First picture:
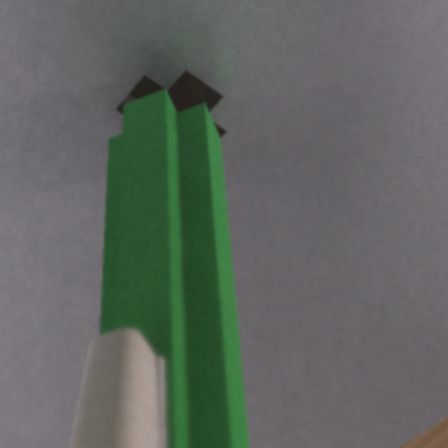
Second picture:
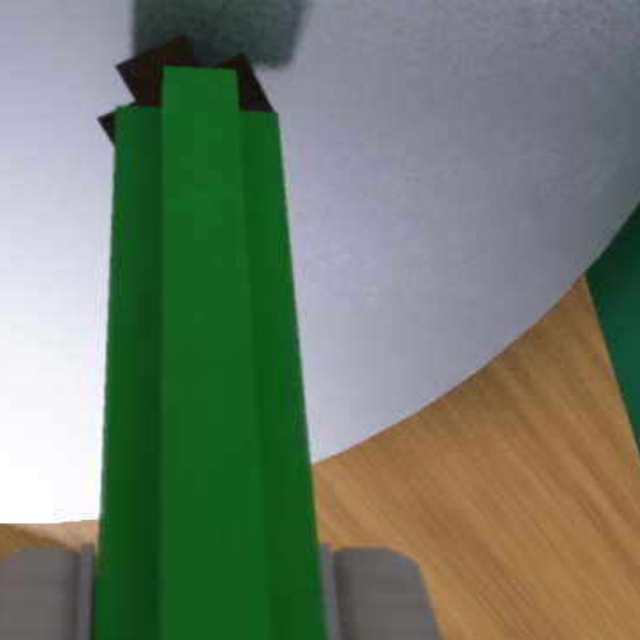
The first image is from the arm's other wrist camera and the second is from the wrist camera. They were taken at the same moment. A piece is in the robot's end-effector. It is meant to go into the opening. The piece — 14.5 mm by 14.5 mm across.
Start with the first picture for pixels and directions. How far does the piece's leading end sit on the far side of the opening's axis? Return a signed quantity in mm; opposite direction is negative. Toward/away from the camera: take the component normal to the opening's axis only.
0
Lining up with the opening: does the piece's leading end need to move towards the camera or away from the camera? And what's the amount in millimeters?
0 mm
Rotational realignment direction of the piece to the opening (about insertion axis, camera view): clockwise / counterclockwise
counterclockwise
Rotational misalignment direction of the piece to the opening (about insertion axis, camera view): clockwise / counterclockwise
clockwise
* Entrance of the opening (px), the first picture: (171, 120)
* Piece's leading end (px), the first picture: (164, 135)
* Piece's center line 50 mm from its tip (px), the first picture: (170, 393)
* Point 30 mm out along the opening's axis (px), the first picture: (176, 251)
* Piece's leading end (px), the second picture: (194, 134)
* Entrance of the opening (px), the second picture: (185, 115)
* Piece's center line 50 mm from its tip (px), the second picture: (204, 539)
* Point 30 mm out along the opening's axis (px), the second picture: (189, 320)
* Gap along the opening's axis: 4 mm
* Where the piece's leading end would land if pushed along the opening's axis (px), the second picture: (194, 107)
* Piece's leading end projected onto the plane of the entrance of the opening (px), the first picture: (164, 118)
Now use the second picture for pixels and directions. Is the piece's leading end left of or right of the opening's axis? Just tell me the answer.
Right
